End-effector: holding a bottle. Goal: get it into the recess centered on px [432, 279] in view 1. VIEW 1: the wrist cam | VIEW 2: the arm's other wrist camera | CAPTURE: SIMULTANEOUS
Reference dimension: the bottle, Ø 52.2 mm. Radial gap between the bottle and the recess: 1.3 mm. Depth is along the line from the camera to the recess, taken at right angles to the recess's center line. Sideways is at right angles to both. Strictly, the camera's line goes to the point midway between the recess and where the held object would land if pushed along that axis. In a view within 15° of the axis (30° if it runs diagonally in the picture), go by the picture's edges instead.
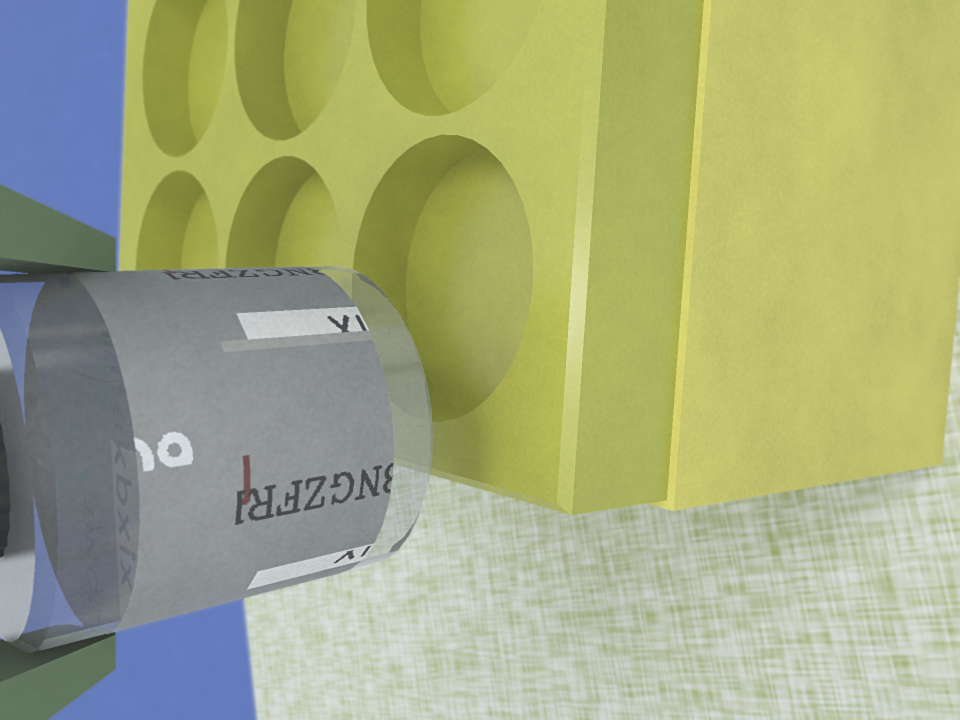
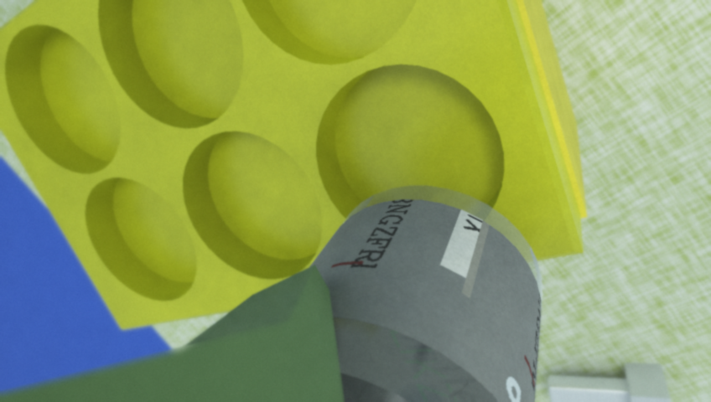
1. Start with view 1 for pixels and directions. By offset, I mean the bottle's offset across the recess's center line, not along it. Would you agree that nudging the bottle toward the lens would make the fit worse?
Yes
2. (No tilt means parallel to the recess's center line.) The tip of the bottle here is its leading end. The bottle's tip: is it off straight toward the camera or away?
Toward, by 2°.
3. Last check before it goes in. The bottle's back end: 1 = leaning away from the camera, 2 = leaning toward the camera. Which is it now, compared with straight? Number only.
1
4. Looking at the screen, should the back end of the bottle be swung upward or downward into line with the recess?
upward
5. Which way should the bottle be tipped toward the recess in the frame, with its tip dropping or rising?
dropping
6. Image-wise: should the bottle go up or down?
Up
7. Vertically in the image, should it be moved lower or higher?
Higher
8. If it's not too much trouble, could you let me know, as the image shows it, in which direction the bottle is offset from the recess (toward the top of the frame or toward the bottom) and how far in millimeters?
Toward the bottom of the frame, 25.1 mm
